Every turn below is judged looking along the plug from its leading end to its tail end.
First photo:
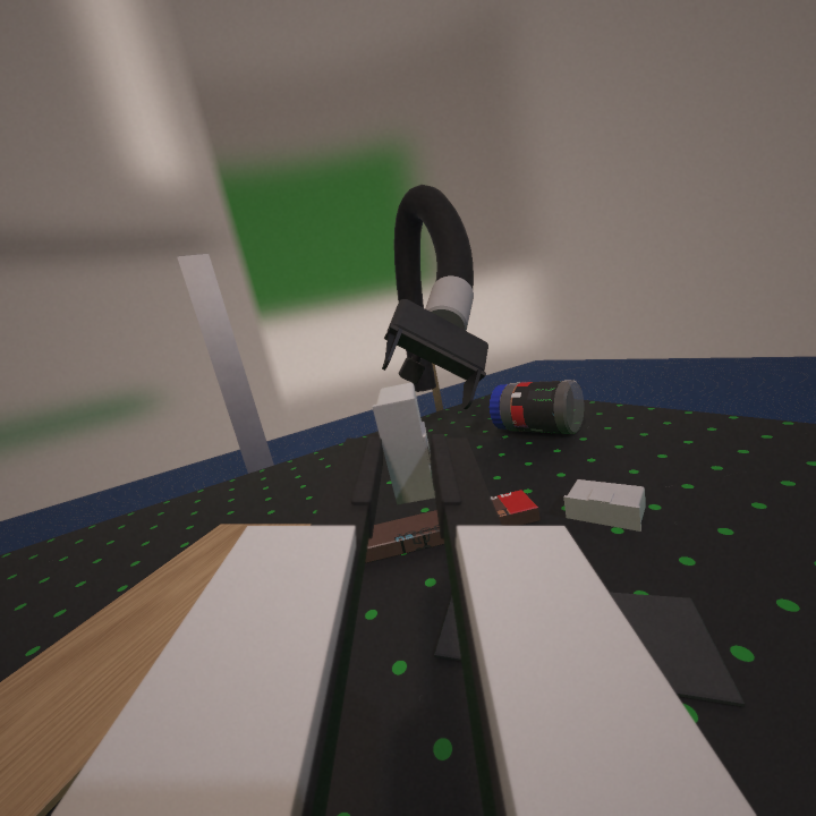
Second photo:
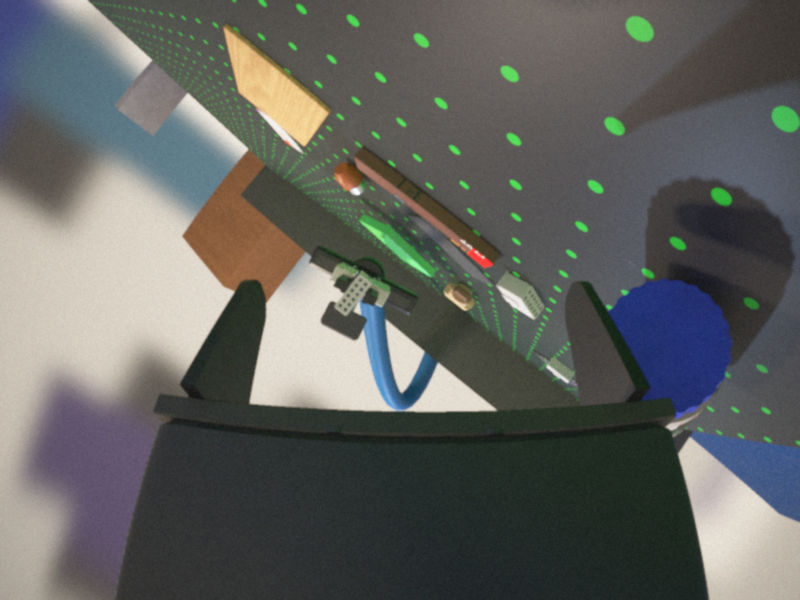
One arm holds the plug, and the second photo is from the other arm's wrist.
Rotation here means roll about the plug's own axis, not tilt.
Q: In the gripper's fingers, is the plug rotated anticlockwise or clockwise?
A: clockwise

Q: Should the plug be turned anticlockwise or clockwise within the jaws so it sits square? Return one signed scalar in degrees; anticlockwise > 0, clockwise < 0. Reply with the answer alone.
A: 11.8
